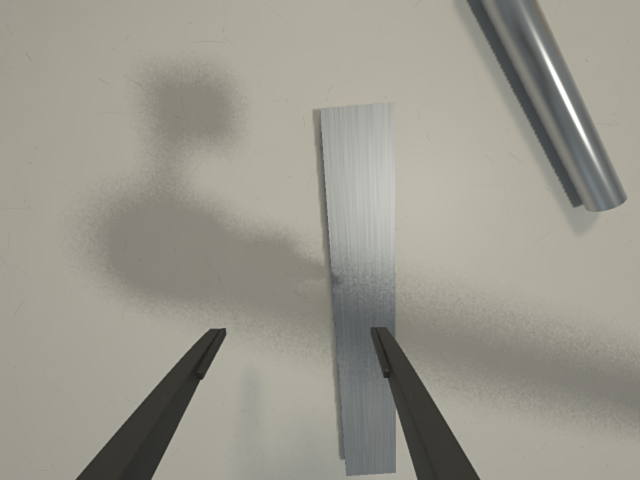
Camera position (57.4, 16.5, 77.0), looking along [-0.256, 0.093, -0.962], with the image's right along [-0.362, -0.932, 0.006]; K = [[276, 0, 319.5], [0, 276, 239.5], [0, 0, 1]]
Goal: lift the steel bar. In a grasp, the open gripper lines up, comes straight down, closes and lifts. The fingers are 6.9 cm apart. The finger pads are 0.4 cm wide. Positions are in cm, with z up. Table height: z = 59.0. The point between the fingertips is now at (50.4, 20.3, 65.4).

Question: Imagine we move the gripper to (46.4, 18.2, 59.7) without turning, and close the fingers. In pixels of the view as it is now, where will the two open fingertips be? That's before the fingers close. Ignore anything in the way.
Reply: (303, 320) and (401, 319)

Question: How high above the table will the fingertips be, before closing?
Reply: 0.7 cm

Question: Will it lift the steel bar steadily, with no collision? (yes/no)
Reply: yes

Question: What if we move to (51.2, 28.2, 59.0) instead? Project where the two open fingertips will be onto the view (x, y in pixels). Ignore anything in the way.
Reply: (150, 305) and (246, 305)

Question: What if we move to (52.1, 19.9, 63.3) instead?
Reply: (231, 280) and (359, 279)

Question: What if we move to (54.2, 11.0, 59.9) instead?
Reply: (365, 177) and (479, 176)
